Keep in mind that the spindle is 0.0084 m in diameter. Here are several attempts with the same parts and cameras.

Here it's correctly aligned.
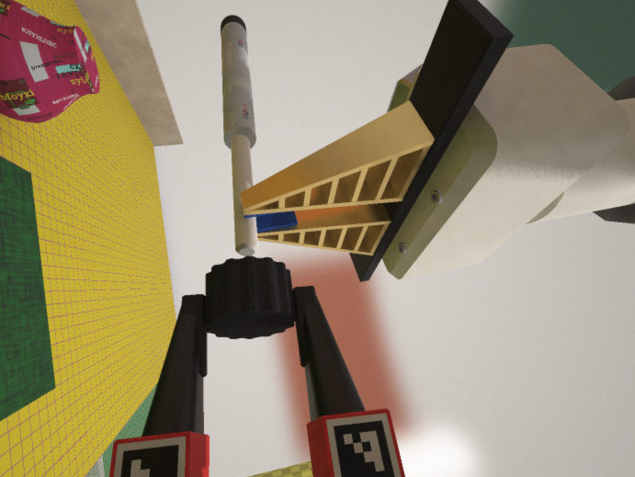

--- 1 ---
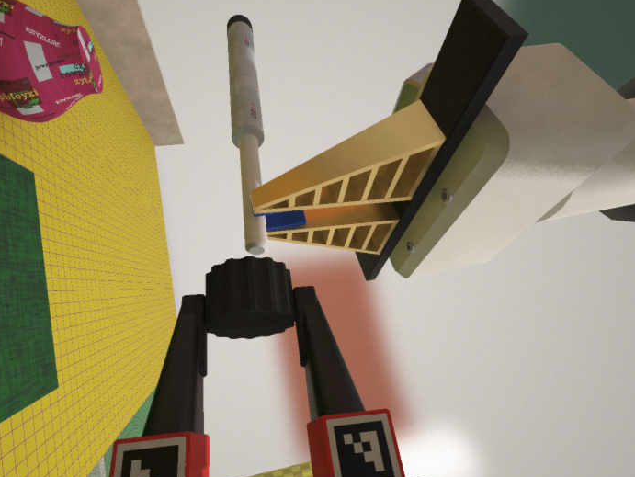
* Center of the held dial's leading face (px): [248, 277]
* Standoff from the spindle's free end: 10.3 mm

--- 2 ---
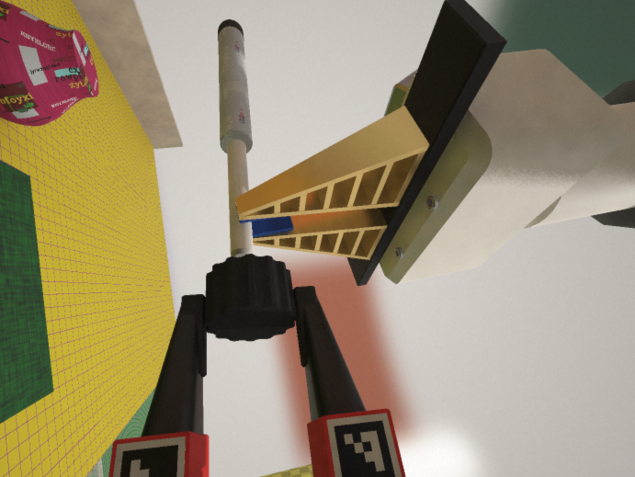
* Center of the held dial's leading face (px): [248, 277]
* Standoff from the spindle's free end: 8.4 mm

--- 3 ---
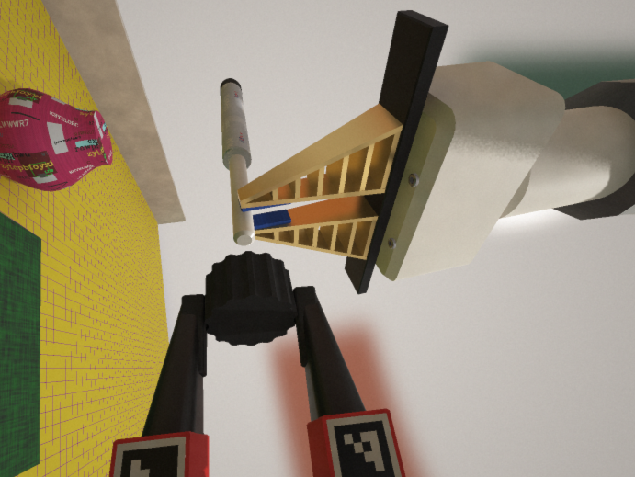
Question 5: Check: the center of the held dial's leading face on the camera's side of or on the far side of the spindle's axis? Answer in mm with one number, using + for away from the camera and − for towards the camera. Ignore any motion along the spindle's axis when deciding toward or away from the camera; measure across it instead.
+1.4
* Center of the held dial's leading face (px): [248, 280]
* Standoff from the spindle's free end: 18.8 mm

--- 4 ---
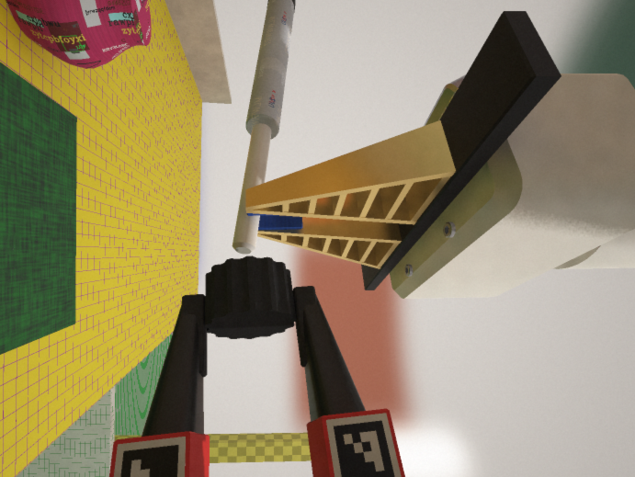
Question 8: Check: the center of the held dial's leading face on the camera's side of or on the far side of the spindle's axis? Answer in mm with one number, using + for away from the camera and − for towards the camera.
+0.3
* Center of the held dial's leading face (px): [248, 277]
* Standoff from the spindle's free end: 9.6 mm

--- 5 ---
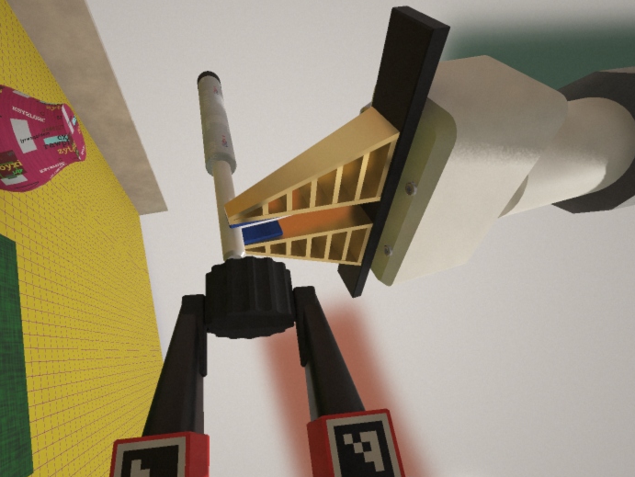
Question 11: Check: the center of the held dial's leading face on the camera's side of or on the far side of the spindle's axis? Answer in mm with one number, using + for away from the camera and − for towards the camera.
+0.1
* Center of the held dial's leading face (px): [248, 277]
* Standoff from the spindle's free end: 8.5 mm

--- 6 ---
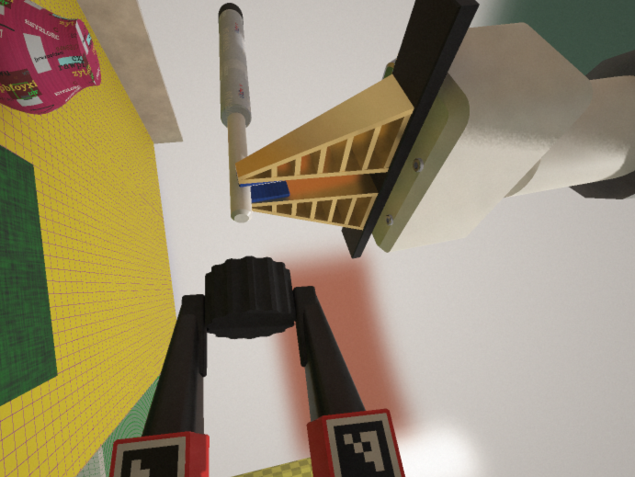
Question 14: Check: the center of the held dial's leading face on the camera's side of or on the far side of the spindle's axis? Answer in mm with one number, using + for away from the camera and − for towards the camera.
-0.7
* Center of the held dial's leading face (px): [248, 277]
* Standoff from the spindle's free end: 25.9 mm

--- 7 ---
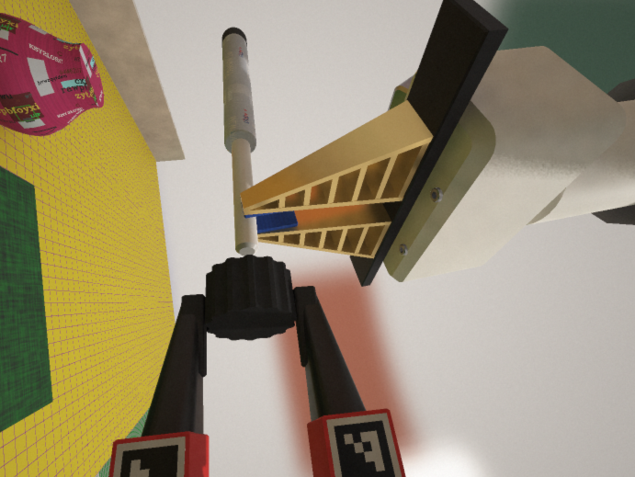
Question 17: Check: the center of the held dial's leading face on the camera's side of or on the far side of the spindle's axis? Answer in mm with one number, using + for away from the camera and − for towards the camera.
+1.3
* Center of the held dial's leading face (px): [248, 277]
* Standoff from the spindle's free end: 9.9 mm
